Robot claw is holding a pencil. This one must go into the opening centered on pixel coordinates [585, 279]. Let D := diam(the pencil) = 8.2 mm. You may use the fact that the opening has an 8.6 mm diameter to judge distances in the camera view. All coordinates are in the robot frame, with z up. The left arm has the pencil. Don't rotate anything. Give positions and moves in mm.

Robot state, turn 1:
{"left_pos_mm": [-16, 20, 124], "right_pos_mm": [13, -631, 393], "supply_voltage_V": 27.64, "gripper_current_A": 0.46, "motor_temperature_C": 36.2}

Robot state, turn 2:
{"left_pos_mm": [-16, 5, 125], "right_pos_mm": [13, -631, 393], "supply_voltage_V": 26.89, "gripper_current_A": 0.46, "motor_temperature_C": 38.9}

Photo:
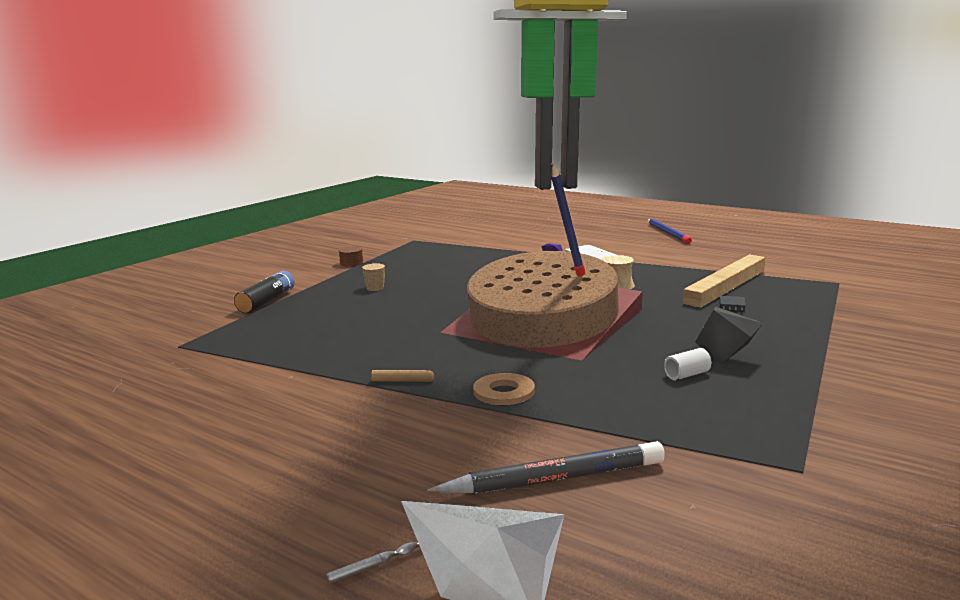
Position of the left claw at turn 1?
[-16, 20, 124]
